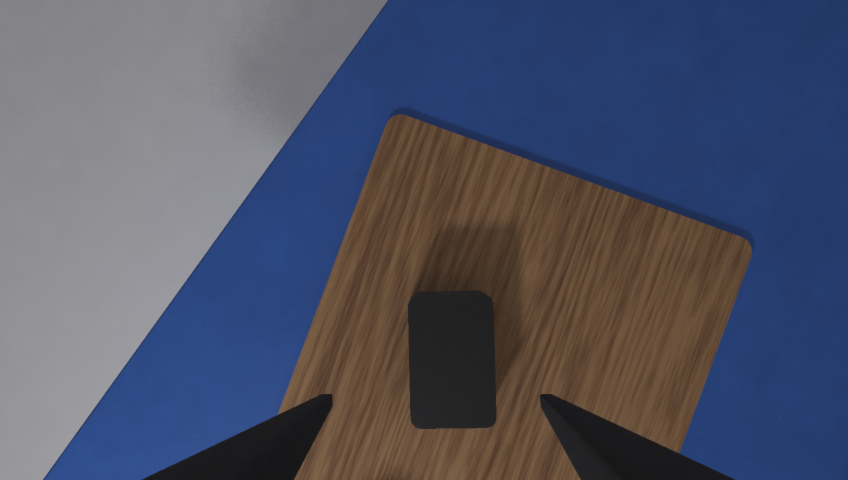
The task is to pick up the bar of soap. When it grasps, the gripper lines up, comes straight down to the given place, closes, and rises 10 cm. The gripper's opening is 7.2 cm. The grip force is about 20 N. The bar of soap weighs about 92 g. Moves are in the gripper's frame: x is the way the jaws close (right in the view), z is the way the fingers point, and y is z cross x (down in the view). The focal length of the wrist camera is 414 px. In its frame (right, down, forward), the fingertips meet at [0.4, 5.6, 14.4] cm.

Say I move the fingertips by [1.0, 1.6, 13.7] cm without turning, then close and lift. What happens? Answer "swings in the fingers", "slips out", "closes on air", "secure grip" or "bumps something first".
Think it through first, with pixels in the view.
Open fingertips: [397, 349] and [503, 349]
Their height above the table: 1.0 cm
Way in: clear.
The fingers overlap it by 1.5 cm from their tips.
Width at the pads: 5.4 cm
Once gripped, the pads press on it head-on.
Weight: about 92 g
Center of mass: [451, 356], 0.4 cm horizontally from the middle of where it's gripped
The pads can hold that.
Answer: secure grip
